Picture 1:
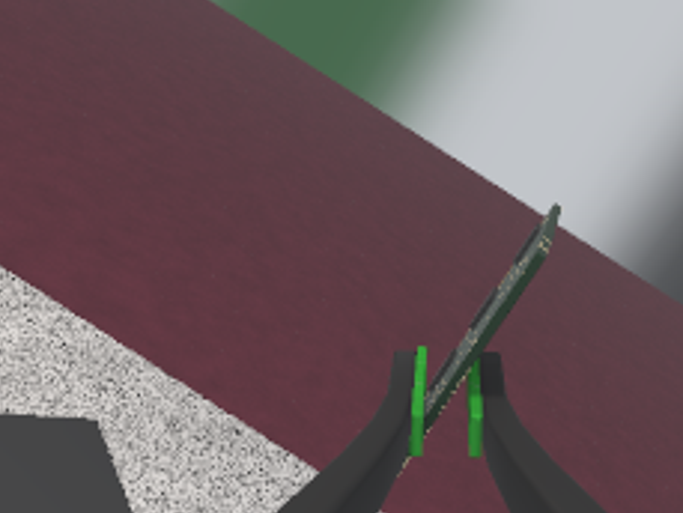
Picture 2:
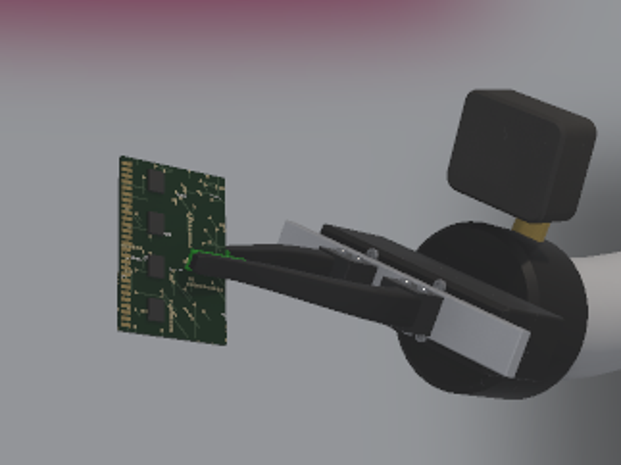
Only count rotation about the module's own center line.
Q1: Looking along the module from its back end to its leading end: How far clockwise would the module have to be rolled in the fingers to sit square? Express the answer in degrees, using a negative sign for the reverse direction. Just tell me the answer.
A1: -30

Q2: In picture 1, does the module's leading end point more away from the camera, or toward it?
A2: away

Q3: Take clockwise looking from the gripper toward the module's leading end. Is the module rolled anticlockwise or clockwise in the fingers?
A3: clockwise
